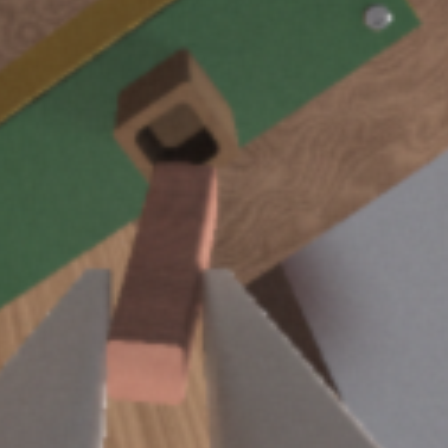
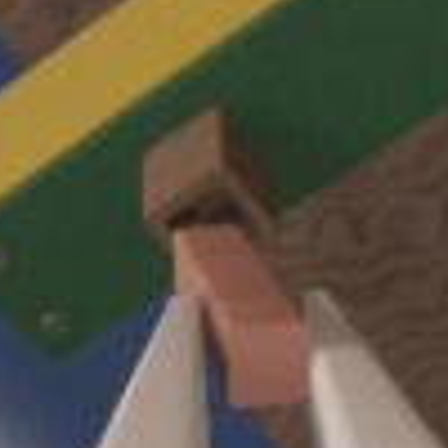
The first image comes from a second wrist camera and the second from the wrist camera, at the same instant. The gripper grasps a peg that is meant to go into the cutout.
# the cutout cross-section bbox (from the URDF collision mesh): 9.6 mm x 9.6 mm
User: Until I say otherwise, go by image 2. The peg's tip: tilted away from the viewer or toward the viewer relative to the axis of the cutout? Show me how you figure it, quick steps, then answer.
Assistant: Tip at (208, 259)
30 mm back along its center line: (258, 343)
If it were straight, that would be at (217, 399)
The difference has a component of 48.4 px toward the viewer
At about 8.08 px/mm, that's 48.4 / 8.08 = 6.0 mm
Its tail end leans asin(6.0 / 30) = 12° that way, so its tip points away from the viewer
Answer: Away
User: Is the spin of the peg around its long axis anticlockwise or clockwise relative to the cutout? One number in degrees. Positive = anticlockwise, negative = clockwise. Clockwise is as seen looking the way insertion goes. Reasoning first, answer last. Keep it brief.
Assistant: Across its tip, its midline runs from (174, 262) to (242, 256)
Matched to the cutout, that would run from (181, 281) to (236, 237)
So it's rolled about 36° clockwise
Answer: -36
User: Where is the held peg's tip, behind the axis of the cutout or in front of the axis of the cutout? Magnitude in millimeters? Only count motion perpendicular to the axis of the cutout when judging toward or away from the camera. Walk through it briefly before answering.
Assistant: Image 2: tip at (208, 259), cutout at (213, 228)
Image 1: tip at (185, 191), cutout at (177, 143)
Let g be the gap along the axis, d the offset away from image 2's camera, and s the offset to the right in image 2
s ≈ -0.8 mm
In image 2 it looks 3.8 mm out along the axis: 0.47 g + 0.88 d = 3.8
In image 1 it looks 6.3 mm out along the axis: 0.32 g - 0.95 d - 0.01 s = 6.3
Solving: g = 12.6 mm, d = -2.4 mm
Answer: In front, 2.4 mm
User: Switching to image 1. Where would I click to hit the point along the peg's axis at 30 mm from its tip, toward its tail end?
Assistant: (153, 336)
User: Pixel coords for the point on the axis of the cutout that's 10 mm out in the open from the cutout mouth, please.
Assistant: (178, 167)
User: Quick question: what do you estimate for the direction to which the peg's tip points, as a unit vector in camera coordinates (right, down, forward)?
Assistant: [0.14, -0.47, 0.87]
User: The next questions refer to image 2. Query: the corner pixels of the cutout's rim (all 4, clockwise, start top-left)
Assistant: (160, 221), (221, 181), (264, 234), (205, 273)
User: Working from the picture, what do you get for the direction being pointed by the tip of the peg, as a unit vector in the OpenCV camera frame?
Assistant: [-0.15, -0.38, 0.91]
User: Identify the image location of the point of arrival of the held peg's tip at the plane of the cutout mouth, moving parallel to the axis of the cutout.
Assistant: (205, 212)
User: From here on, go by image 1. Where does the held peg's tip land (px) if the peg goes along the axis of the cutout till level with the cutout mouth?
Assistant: (183, 159)
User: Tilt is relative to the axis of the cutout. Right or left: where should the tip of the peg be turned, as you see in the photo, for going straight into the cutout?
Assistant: left
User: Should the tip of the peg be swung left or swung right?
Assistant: It should be swung left.
